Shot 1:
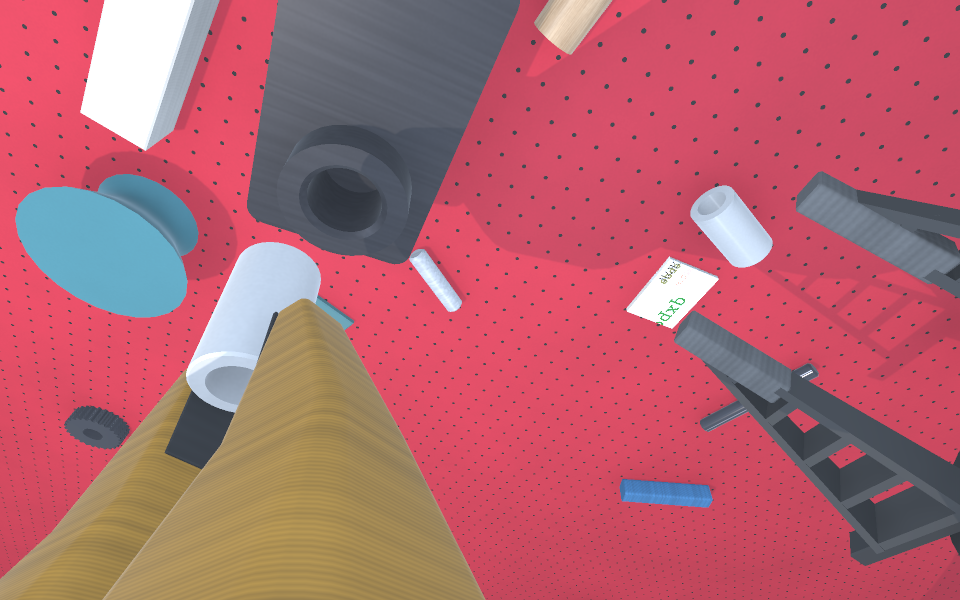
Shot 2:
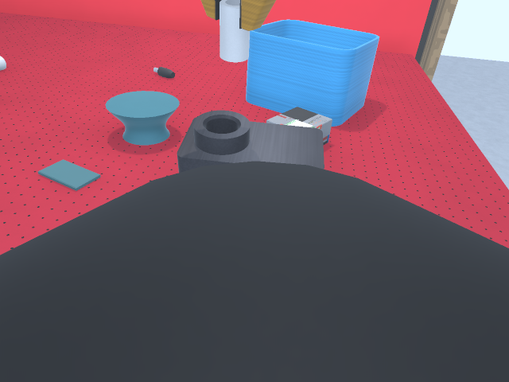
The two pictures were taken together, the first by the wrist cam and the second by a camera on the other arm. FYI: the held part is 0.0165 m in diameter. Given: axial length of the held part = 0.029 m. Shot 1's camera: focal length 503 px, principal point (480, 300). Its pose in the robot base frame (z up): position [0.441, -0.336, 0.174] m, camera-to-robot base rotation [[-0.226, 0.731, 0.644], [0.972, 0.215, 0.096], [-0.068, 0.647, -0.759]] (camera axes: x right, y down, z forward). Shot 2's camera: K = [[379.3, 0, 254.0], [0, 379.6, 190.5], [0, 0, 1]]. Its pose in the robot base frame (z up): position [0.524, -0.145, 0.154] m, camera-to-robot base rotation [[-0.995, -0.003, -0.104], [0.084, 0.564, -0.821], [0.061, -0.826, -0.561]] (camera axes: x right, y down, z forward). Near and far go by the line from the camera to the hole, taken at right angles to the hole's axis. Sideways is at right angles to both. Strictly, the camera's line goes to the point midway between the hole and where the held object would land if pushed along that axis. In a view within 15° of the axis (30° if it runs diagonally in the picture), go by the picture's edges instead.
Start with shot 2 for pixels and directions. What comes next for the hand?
Swing the held part's rear end 3° farther from the camera, pivoting on its tip. Move the held part 7.2 mm left and 6.4 mm closer to the camera. Then push it straight in.
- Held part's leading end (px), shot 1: (279, 274)
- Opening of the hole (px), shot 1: (343, 204)
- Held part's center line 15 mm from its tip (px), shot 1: (260, 327)
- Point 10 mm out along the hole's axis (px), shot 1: (336, 225)
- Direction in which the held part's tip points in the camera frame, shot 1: [-0.06, -0.68, 0.73]
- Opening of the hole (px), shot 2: (221, 123)
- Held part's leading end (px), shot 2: (234, 56)
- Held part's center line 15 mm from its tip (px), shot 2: (234, 29)
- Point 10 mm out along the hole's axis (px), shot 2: (221, 109)
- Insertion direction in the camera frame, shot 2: [-0.05, 0.77, 0.64]
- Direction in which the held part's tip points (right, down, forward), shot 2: [-0.05, 0.74, 0.67]
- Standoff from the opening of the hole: 40.2 mm
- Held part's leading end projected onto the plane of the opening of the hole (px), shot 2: (233, 118)
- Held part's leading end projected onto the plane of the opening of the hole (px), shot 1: (321, 177)
